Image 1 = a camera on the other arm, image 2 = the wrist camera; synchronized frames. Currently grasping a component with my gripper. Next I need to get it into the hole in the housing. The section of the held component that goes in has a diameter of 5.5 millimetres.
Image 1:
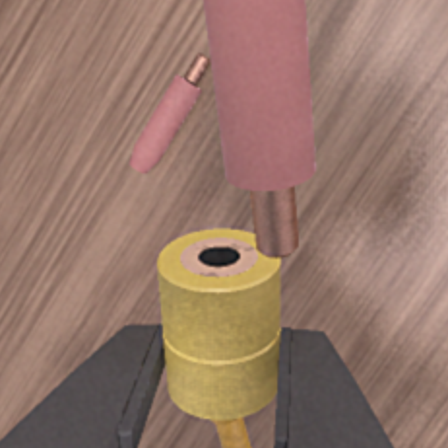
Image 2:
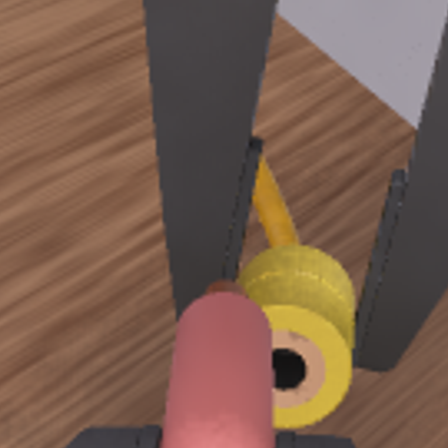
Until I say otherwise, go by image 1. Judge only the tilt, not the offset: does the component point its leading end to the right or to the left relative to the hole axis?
Right
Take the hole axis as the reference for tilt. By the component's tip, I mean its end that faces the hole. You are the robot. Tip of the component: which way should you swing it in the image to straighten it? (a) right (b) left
b
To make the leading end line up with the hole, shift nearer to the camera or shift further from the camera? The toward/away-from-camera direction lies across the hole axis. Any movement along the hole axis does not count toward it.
Further
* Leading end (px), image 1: (278, 250)
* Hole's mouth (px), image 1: (219, 256)
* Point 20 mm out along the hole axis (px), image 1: (214, 126)
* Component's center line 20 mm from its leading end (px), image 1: (263, 98)
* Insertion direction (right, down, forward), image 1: [-0.02, 0.87, 0.50]
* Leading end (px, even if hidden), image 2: (226, 297)
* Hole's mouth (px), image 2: (283, 369)
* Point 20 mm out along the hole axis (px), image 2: (271, 443)
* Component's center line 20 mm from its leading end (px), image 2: (222, 371)
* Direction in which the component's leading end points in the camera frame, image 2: [-0.03, -0.40, 0.92]
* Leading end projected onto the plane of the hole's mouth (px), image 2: (233, 274)
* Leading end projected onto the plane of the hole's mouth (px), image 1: (277, 302)
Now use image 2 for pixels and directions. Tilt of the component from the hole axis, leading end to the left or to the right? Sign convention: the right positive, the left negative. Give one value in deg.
-5
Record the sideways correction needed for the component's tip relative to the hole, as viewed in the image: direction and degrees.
Right, 5°
